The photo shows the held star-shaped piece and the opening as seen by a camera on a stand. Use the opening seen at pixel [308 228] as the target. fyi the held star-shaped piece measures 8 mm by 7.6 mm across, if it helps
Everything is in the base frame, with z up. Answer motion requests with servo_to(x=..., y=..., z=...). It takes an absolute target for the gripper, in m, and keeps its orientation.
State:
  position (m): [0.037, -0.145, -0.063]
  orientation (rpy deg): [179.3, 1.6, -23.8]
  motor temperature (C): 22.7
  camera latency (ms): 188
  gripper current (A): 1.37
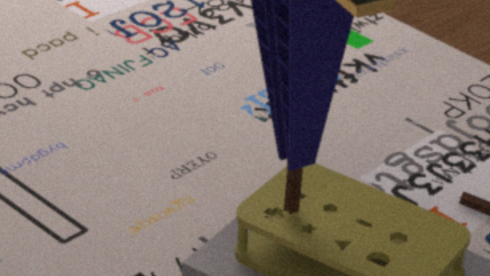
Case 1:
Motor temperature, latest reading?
22.7 C
